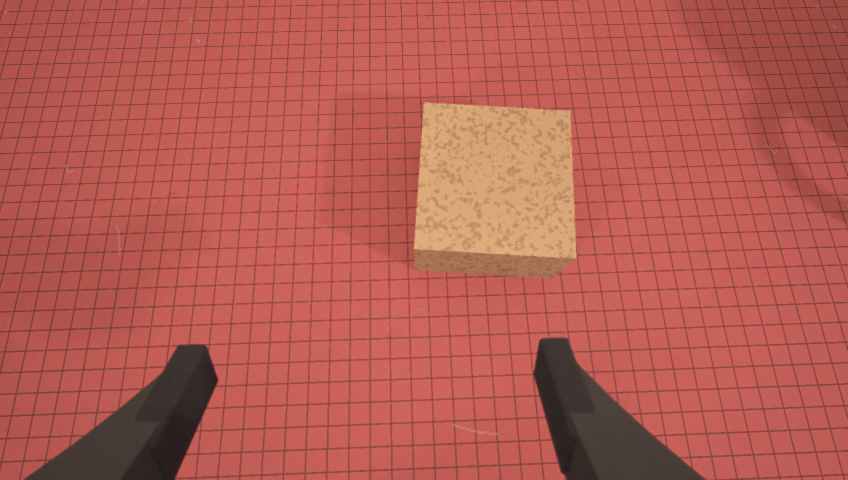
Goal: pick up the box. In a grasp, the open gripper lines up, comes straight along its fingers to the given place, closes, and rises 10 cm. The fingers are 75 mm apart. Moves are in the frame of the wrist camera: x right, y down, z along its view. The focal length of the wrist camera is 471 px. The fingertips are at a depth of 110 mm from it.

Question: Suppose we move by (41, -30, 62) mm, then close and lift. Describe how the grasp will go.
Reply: The fingers miss it, and close on air.
